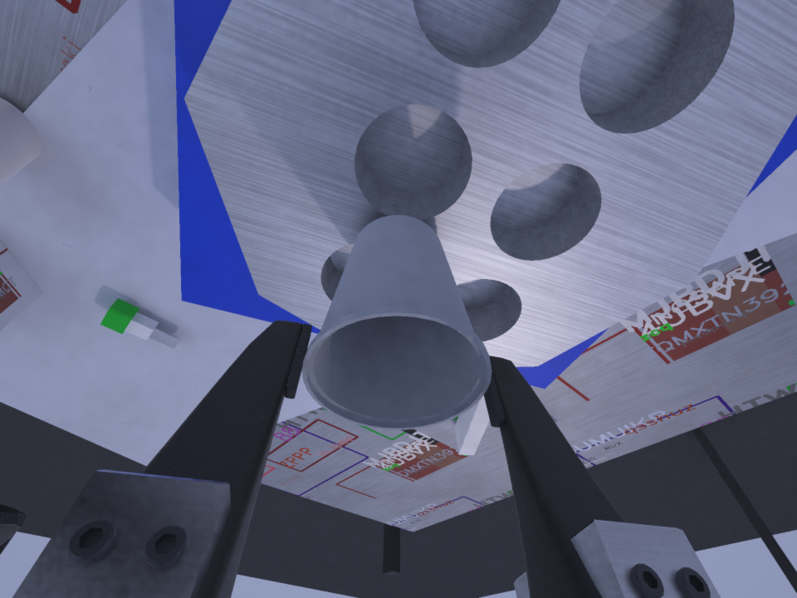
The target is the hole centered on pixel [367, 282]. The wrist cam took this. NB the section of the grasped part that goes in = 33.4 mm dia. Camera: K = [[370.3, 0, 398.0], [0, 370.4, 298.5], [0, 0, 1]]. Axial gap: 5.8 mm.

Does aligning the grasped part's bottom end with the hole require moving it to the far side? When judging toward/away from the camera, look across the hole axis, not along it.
Yes
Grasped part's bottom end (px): (397, 255)
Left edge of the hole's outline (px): (320, 279)
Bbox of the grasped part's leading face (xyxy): [353, 215, 442, 289]
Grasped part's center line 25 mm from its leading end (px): (397, 298)
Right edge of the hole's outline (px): (414, 285)
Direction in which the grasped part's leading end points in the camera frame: [0.00, -0.66, 0.75]
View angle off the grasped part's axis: 34°
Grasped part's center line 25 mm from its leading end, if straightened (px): (397, 298)
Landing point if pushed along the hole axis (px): (397, 246)
